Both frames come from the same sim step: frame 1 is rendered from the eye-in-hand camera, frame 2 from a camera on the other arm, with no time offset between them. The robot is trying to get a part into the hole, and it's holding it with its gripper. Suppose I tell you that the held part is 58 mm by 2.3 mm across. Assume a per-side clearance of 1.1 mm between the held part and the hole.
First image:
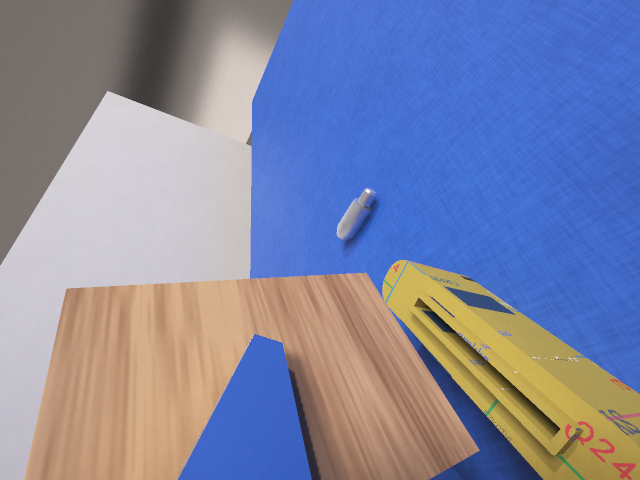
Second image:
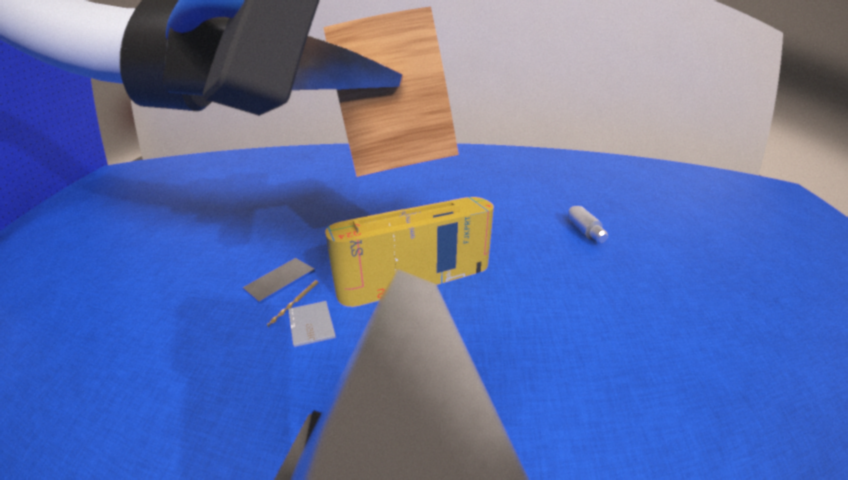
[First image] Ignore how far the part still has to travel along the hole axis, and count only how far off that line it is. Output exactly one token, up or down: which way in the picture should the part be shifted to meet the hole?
down
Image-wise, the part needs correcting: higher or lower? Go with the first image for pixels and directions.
Lower
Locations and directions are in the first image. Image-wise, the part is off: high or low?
High
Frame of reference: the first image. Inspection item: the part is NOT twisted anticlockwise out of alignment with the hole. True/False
True
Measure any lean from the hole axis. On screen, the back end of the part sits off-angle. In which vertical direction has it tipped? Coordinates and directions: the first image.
Down
